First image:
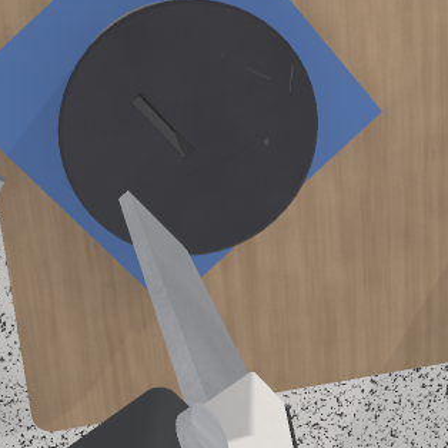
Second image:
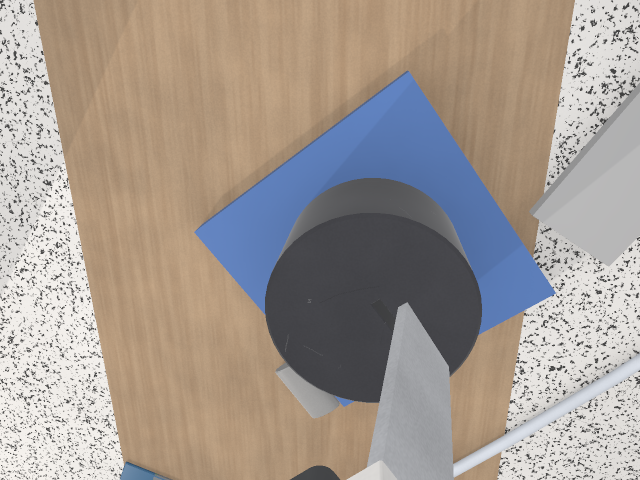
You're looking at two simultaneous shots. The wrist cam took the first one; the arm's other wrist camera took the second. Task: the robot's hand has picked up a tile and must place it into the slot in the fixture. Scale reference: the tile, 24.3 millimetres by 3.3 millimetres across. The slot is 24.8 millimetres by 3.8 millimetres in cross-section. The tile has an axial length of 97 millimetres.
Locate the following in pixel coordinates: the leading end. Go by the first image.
(153, 224)
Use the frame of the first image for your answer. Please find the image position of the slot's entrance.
(163, 126)
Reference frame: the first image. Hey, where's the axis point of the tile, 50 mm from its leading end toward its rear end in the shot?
(205, 348)
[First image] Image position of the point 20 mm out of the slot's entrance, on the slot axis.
(168, 140)
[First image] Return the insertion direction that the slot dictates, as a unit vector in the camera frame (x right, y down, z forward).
[-0.13, -0.17, 0.98]
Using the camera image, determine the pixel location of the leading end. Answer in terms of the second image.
(423, 336)
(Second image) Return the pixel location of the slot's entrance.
(394, 325)
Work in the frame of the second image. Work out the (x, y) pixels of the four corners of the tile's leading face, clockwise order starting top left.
(398, 306), (407, 302), (449, 366), (439, 370)
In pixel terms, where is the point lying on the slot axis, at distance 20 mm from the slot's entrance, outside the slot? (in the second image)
(396, 355)
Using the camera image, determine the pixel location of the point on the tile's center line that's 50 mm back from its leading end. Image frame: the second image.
(417, 440)
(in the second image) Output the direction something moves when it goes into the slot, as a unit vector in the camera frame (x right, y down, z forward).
[0.10, -0.36, 0.93]
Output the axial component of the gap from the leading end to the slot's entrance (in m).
0.036 m
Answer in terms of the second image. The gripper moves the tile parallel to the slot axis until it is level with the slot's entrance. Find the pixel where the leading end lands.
(415, 284)
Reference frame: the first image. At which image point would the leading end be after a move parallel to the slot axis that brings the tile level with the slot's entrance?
(147, 183)
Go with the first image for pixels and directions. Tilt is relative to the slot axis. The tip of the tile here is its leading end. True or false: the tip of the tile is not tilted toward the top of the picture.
False
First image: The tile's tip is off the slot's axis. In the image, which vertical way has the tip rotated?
Up
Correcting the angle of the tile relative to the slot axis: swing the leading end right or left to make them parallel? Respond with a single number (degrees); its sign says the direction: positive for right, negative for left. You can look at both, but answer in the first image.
+7
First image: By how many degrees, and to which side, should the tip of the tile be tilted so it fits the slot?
7° to the right
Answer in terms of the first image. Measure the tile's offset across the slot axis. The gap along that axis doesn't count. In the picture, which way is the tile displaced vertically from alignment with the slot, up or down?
Down
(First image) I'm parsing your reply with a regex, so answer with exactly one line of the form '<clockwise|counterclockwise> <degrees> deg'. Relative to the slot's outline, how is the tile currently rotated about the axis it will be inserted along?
clockwise 2 deg
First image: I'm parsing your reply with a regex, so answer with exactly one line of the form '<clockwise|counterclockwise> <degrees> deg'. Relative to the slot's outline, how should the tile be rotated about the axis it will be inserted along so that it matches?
counterclockwise 2 deg
